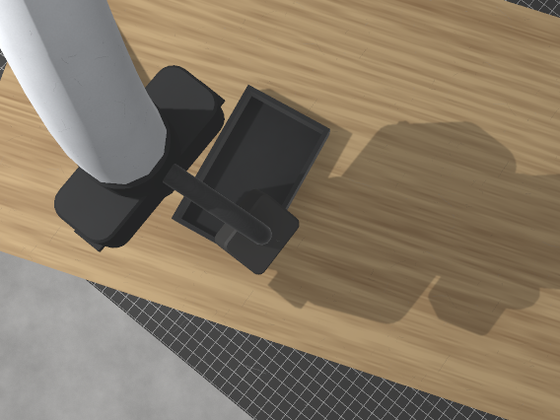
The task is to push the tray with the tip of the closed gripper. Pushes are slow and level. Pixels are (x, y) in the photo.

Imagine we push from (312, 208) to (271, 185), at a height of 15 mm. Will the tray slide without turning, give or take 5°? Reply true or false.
true
